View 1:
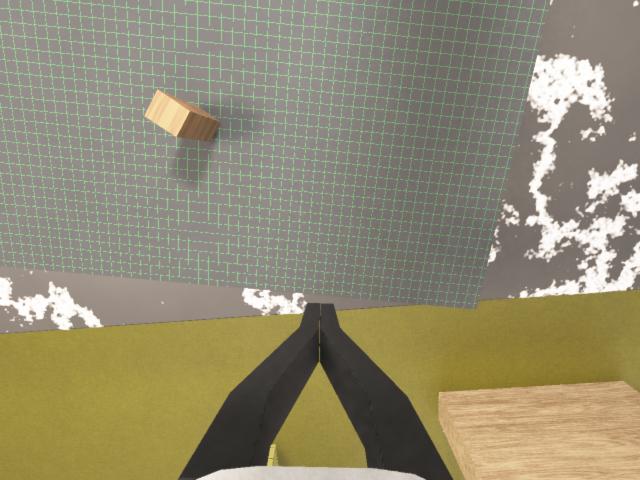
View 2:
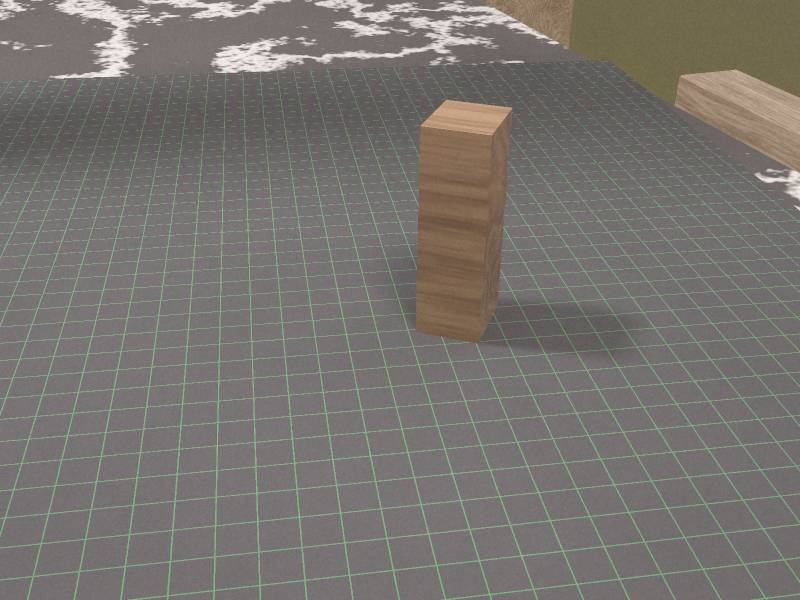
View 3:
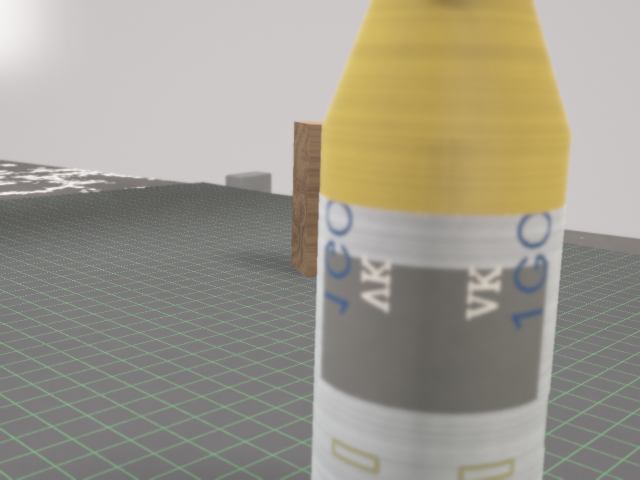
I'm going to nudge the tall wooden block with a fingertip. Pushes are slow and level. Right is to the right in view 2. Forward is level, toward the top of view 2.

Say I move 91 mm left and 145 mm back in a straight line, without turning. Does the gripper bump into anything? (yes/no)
no
